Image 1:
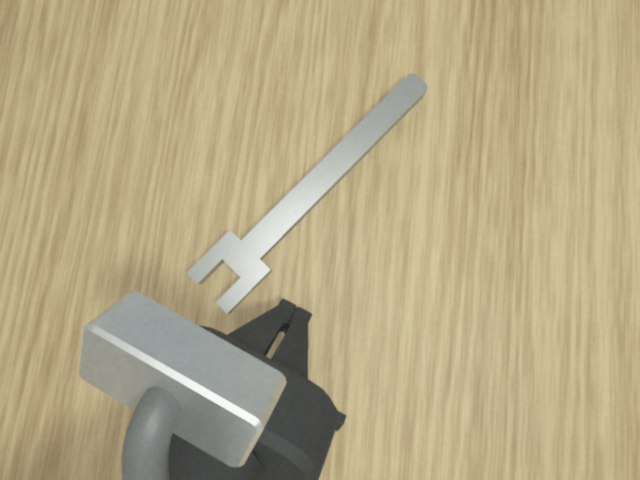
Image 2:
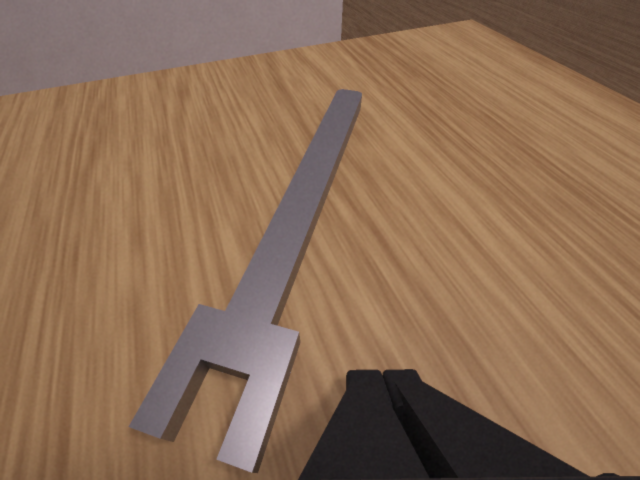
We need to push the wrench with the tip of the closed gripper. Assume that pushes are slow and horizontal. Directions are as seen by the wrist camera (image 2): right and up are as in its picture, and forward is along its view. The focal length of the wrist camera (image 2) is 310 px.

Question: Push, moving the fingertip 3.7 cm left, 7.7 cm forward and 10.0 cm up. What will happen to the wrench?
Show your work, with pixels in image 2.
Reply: The push goes from [381, 385] to [289, 143].
In image 2, it goes mostly up.
The center of mass is at [297, 216].
The push's line passes right of the center of mass.
Pushing up, right of the center of mass, turns it counterclockwise.
Answer: It slides, and turns counterclockwise by about 10° (seen from above).
